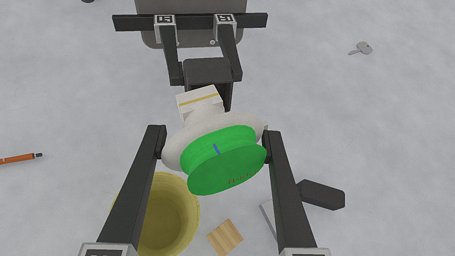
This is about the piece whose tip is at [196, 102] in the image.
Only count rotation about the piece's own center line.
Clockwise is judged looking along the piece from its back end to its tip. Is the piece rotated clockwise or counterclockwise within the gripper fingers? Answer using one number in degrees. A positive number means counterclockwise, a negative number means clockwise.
5

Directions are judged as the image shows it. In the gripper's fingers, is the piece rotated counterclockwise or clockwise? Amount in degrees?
Counterclockwise, 5°

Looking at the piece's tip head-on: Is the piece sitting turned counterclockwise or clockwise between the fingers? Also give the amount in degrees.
Clockwise, 5°

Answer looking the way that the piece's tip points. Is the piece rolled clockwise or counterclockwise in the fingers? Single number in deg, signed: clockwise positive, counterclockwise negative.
-5
